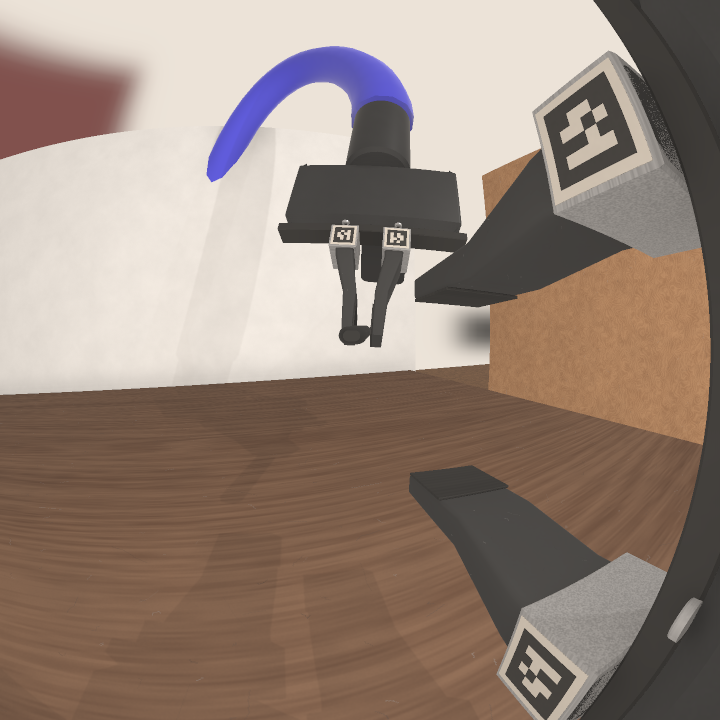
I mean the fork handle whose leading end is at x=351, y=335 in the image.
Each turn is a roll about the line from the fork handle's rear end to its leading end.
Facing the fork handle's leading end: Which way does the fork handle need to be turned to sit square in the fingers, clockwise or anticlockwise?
clockwise
